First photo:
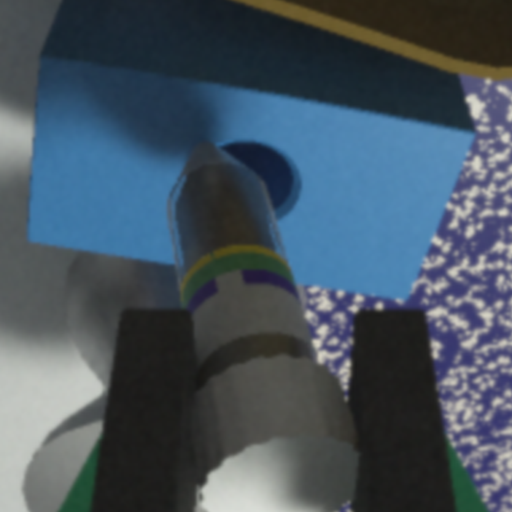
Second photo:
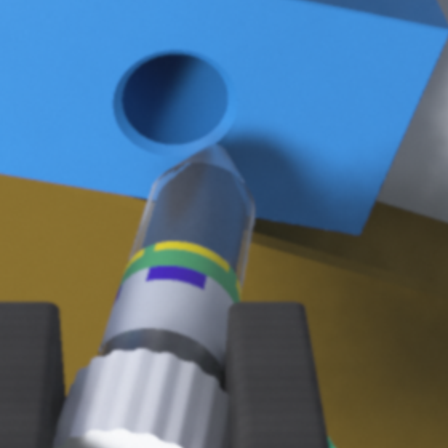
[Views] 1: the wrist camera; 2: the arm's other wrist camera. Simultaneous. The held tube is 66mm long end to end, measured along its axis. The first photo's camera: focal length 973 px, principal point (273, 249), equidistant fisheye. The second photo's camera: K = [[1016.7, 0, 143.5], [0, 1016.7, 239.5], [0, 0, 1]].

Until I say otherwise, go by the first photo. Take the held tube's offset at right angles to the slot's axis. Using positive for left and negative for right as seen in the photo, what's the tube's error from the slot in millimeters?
+7.0 mm

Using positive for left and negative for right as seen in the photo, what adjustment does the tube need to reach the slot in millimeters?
-7.0 mm

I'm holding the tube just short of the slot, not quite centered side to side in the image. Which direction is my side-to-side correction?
Rightward.

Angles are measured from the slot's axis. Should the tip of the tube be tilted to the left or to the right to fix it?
The tip should be tilted to the right.

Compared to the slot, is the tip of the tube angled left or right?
Left.

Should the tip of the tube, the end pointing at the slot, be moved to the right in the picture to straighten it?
Yes

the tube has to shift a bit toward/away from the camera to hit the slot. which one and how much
away, 7.6 mm
